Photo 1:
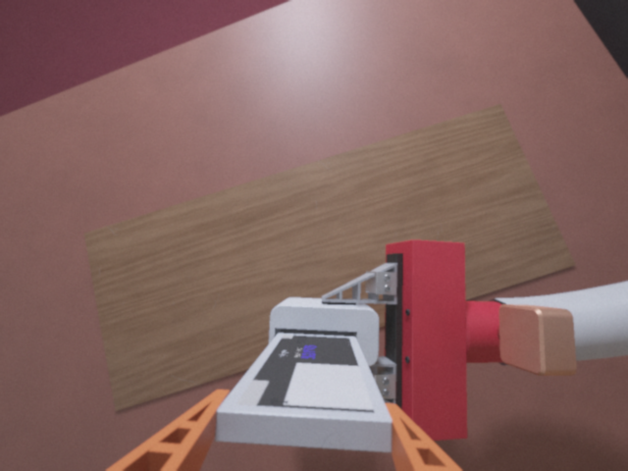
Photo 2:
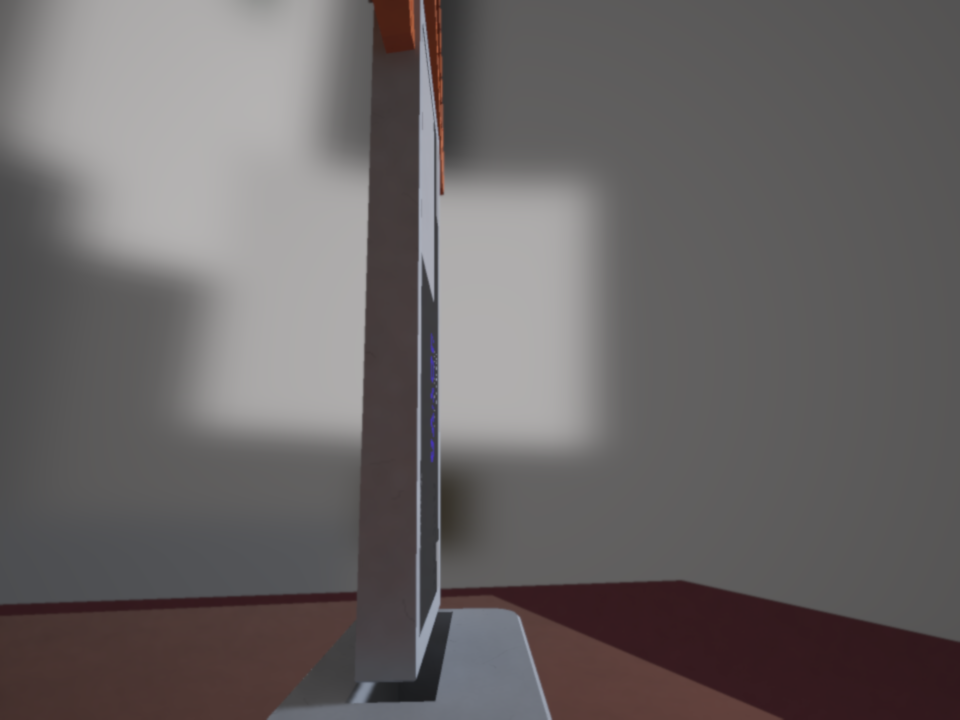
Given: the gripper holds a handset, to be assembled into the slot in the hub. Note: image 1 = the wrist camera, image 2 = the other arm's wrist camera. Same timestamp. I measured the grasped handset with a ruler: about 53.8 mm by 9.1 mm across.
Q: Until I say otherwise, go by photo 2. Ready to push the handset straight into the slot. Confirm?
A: Yes. It's lined up and straight, so push it straight in.

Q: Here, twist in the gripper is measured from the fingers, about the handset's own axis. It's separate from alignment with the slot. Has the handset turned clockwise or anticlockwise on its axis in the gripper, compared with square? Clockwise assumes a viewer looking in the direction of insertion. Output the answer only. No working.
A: Anticlockwise

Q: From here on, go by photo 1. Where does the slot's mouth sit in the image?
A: [315, 339]

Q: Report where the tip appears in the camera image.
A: [316, 341]

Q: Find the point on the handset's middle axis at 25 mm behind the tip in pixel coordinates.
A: [315, 350]

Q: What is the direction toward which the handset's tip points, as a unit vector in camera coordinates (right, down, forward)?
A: [0.04, 0.11, 0.99]

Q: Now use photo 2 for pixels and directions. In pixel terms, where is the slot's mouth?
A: [412, 645]

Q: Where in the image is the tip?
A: [407, 634]

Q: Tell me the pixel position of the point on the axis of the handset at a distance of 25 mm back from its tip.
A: [408, 502]

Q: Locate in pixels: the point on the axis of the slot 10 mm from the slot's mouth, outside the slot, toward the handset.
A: [413, 591]

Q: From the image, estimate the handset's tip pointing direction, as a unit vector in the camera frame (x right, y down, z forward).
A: [0.02, 0.98, -0.22]

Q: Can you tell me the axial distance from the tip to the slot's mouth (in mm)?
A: 2.2

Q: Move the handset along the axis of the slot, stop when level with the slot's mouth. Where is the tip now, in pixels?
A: [407, 646]

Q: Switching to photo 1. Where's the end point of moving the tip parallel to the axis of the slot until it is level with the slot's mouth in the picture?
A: [316, 340]
